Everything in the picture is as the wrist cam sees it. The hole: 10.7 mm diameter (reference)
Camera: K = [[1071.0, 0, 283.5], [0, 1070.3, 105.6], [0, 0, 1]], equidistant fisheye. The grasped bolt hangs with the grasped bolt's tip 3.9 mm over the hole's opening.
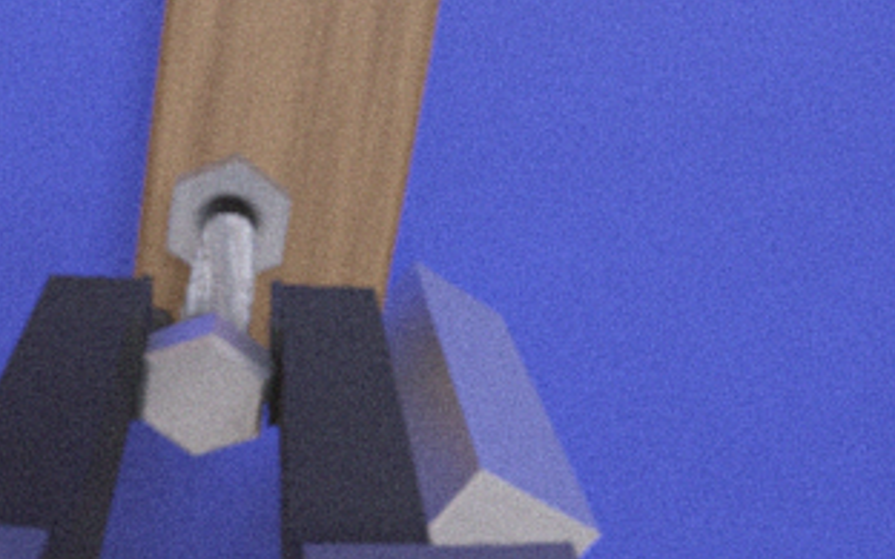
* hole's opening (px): (227, 226)
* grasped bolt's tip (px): (229, 240)
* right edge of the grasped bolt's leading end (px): (257, 243)
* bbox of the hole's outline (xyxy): [197, 197, 258, 255]
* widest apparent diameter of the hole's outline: 61 px
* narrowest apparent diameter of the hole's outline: 57 px
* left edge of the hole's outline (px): (197, 223)
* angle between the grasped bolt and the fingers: 1.4°
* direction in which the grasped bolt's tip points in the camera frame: [0.01, -0.23, 0.97]
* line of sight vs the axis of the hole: 20.7°
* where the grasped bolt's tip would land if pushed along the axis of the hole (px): (230, 232)
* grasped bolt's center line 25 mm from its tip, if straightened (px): (223, 301)
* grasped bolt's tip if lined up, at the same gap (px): (226, 234)
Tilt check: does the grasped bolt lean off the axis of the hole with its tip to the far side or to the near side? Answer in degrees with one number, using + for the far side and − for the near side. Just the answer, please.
0.4
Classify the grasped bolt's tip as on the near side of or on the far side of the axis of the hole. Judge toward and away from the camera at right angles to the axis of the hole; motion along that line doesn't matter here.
far side
